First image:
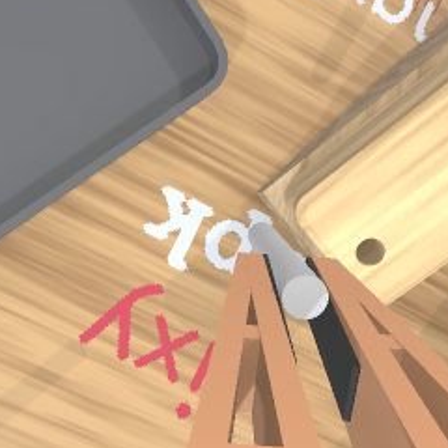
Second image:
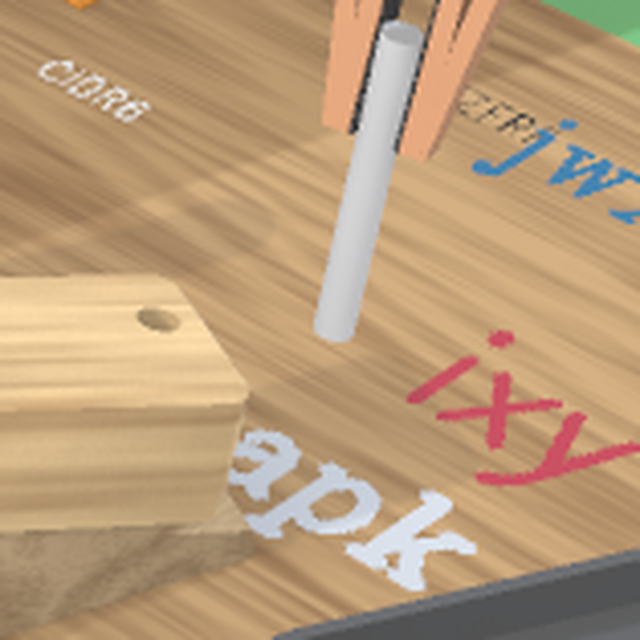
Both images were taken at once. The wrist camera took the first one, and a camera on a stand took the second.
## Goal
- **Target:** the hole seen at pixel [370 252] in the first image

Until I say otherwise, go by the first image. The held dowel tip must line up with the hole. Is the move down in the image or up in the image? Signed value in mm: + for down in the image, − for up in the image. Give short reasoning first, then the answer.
Tip at (261, 235), hole at (370, 252)
Gap along the axis ≈ 11.8 mm
Pushed straight in, it lands at (256, 223)
Its miss has a component of 27.7 px up in the image
Scale that way ≈ 4.18 px/mm
Offset = 27.7 / 4.18 = 6.6 mm
=> 6.6
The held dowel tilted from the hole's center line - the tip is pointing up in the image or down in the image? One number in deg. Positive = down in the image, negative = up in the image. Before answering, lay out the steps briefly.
Tip at (261, 235)
30 mm back along its center line: (283, 266)
If it were straight, that would be at (280, 282)
The difference has a component of 16.2 px up in the image
At about 5.93 px/mm, that's 16.2 / 5.93 = 2.7 mm
Its rear end leans asin(2.7 / 30) = 5° that way, so its tip points down in the image
=> 5
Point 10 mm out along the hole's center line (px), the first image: (383, 265)
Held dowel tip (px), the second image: (333, 329)
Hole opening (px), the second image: (158, 319)
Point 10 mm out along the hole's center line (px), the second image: (172, 260)
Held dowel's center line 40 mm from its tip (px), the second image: (389, 88)
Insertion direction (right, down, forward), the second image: [-0.24, 0.79, 0.57]
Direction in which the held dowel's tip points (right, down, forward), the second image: [-0.20, 0.74, 0.64]
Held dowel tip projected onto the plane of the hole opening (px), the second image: (315, 399)
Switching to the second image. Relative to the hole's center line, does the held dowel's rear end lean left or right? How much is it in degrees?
Left, 1°
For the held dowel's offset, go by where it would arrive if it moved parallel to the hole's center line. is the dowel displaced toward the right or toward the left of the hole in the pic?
toward the right
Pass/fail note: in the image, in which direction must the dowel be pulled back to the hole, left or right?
Left
